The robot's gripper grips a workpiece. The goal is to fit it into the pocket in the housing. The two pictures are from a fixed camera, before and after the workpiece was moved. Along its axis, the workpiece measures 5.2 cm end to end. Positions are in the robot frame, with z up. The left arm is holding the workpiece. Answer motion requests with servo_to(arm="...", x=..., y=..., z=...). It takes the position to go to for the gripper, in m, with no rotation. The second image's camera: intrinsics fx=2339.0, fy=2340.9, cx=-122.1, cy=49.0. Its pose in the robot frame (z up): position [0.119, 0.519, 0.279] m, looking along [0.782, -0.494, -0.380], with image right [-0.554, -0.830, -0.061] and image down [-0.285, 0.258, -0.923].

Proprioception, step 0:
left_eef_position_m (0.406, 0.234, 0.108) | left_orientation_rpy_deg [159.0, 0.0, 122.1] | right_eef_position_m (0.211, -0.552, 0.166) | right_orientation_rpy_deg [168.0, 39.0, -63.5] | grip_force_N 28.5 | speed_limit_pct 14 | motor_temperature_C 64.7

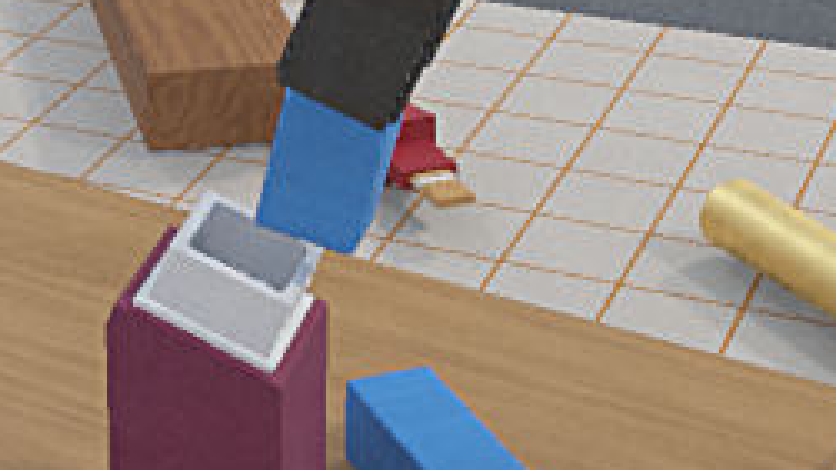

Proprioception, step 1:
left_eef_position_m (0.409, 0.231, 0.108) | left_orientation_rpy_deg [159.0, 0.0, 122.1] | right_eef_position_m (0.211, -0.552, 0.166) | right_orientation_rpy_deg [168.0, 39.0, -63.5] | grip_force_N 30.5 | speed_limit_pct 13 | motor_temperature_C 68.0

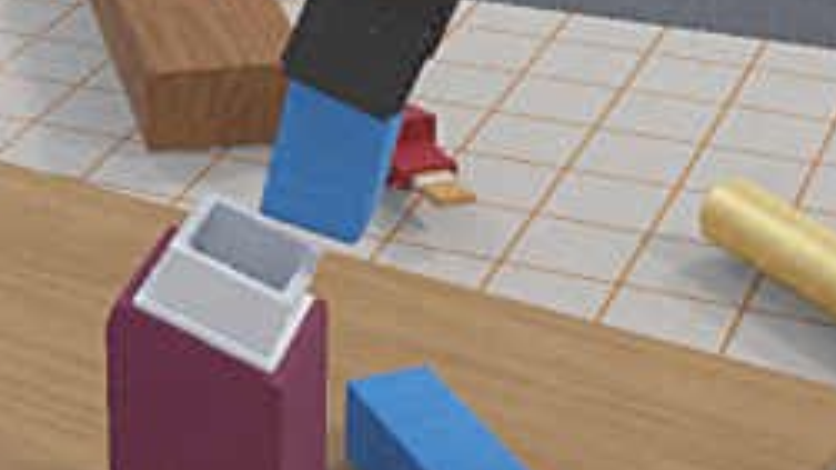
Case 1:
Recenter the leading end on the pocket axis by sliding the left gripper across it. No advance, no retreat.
servo_to(arm="left", x=0.411, y=0.243, z=0.111)
